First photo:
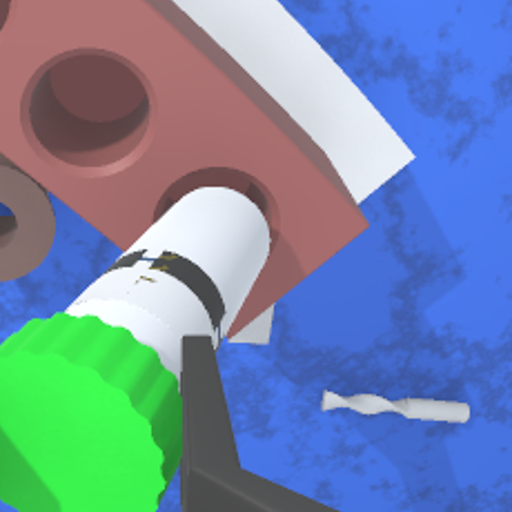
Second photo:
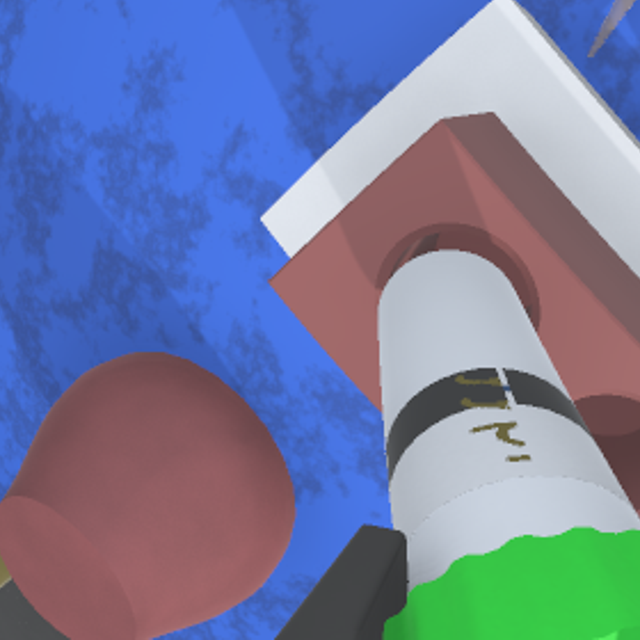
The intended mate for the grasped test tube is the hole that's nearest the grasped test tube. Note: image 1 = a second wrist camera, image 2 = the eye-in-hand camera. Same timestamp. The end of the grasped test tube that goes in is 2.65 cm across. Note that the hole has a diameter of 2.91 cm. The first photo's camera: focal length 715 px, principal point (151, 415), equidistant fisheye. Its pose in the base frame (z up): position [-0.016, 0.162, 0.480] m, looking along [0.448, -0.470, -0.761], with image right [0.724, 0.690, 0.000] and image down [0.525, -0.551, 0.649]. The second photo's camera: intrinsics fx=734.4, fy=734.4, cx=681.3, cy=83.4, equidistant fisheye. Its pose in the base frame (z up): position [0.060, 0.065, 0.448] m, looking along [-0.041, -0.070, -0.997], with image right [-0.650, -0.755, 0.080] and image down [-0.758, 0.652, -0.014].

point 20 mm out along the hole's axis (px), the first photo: (223, 263)
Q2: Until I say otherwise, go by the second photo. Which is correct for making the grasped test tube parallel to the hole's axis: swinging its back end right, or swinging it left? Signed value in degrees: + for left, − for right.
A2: +18
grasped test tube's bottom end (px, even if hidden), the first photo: (218, 236)
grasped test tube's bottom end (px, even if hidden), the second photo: (448, 315)
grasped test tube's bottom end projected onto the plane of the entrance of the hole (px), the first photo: (216, 226)
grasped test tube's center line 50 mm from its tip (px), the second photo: (494, 473)
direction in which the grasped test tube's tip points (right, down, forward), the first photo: [0.33, -0.54, 0.78]
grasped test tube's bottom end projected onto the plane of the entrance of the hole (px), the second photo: (455, 306)
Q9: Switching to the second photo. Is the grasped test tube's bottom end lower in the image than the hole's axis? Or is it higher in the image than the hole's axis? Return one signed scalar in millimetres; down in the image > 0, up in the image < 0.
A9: 0
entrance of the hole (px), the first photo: (216, 226)
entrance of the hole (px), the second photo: (455, 306)
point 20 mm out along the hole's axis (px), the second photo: (429, 340)
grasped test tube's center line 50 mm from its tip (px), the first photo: (153, 322)
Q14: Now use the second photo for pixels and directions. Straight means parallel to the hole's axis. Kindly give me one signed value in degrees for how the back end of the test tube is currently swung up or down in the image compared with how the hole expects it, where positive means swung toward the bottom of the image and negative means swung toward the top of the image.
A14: +7°
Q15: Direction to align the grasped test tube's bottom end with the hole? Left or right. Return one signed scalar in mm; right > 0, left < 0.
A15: 0
